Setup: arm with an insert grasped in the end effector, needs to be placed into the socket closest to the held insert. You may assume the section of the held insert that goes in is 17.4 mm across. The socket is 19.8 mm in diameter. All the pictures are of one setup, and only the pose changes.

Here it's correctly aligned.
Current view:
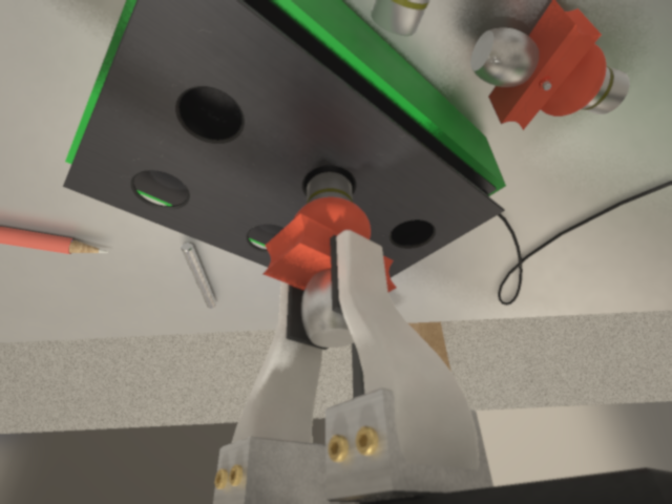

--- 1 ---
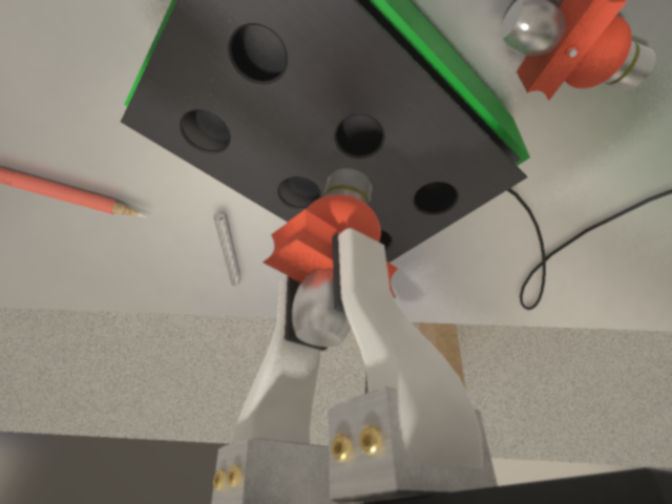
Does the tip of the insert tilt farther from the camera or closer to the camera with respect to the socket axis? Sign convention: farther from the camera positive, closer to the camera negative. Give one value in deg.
-7

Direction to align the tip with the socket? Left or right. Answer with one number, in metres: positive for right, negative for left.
0.003

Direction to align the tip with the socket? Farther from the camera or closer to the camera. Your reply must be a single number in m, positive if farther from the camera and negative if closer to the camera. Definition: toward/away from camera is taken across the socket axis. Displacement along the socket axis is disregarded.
-0.004

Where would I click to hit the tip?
[349, 184]

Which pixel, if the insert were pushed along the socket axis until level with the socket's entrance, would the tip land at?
[352, 145]

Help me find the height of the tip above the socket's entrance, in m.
0.026
